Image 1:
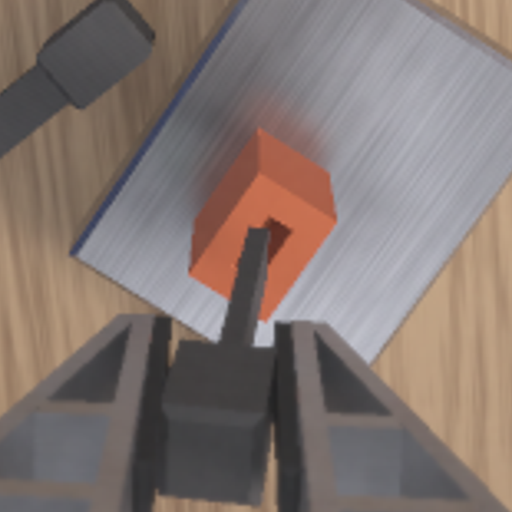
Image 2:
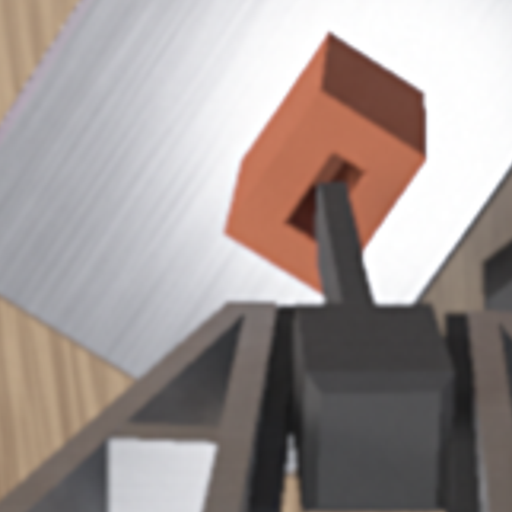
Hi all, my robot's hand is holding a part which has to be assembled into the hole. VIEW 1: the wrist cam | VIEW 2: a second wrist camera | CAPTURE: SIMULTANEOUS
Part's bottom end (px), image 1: (257, 252)
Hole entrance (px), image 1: (262, 248)
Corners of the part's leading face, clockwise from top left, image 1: (248, 225), (269, 227), (266, 279), (246, 278)
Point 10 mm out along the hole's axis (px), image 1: (263, 281)
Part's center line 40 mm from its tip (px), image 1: (215, 433)
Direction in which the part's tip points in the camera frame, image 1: [0.13, -0.25, 0.96]
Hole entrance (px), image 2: (325, 197)
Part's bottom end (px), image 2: (331, 219)
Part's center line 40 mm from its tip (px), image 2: (372, 419)
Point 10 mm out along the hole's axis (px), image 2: (320, 242)
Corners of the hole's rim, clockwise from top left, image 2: (333, 151), (366, 172), (317, 243), (284, 222)
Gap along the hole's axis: 3.1 mm
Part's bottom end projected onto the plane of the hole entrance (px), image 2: (332, 205)
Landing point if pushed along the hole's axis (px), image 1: (257, 243)
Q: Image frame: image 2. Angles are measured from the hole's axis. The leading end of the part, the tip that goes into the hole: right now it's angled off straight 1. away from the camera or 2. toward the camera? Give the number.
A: 1
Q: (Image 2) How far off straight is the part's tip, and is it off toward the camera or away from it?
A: 3.7°, away from the camera
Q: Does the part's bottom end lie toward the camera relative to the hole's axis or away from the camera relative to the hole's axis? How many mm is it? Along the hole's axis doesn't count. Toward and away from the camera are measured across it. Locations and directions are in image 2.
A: Away, 0.7 mm
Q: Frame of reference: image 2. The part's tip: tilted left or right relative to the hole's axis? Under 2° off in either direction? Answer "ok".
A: Left
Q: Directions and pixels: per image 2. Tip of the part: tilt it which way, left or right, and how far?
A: 5.8° to the right
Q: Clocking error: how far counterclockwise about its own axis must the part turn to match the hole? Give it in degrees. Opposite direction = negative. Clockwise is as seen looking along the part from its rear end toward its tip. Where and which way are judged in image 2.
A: -31.1
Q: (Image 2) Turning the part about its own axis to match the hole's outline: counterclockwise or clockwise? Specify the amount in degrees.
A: Clockwise, 31.1°
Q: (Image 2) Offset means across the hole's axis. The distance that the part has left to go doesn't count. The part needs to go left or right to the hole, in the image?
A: Left
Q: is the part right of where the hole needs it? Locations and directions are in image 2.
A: yes
